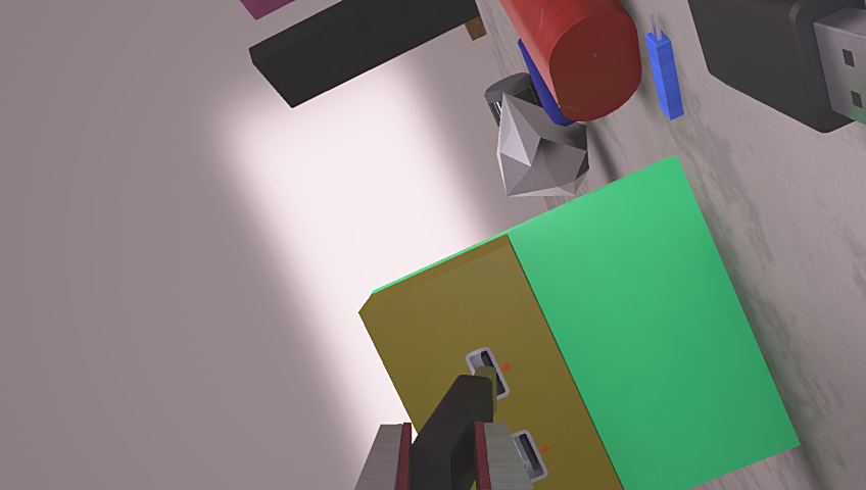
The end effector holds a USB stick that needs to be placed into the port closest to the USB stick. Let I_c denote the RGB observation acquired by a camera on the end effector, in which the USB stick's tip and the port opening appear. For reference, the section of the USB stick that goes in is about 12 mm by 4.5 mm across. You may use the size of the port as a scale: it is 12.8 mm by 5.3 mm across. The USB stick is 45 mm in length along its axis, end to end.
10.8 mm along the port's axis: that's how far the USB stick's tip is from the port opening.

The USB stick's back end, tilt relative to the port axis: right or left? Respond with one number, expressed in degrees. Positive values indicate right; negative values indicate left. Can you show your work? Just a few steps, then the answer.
Tip at x=488, y=388
30 mm back along its center line: x=453, y=448
If it were straight, that would be at x=489, y=435
The difference has a component of 36.5 px left
At about 4.71 px/mm, that's 36.5 / 4.71 = 7.7 mm
Its back end leans asin(7.7 / 30) = 15° that way, so its tip points right
Answer: -15
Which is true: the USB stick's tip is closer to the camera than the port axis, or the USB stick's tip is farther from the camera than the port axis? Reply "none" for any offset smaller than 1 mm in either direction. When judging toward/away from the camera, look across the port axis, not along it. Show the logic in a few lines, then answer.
Tip at x=488, y=388, port at x=487, y=374
Gap along the axis ≈ 10.8 mm
Pushed straight in, it lands at x=487, y=374
Its miss has a component of 0.2 px closer to the camera
Scale that way ≈ 3.61 px/mm
Offset = 0.2 / 3.61 = 0.1 mm
Answer: none
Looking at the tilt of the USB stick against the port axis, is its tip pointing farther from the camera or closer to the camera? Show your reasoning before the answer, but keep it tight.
Tip at x=488, y=388
30 mm back along its center line: x=453, y=448
If it were straight, that would be at x=489, y=435
The difference has a component of 14.3 px farther from the camera
At about 4.48 px/mm, that's 14.3 / 4.48 = 3.2 mm
Its back end leans asin(3.2 / 30) = 6° that way, so its tip points closer to the camera
Answer: closer
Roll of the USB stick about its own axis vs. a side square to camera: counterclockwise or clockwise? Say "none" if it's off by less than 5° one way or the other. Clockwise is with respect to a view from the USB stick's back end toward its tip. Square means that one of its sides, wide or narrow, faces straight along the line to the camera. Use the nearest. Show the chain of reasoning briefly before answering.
Across its tip, its midline runs from x=479, y=387 to x=496, y=389
Square to the camera, that would run from x=480, y=383 to x=495, y=392
So it's rolled about 28° counterclockwise
Answer: counterclockwise
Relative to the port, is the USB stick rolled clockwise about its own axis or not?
yes
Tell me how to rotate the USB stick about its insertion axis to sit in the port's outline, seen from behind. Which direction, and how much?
Counterclockwise, 24 degrees
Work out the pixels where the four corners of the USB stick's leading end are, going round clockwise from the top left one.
x=479, y=365, x=496, y=367, x=497, y=410, x=479, y=408
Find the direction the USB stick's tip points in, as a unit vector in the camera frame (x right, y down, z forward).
[0.32, -0.25, 0.92]
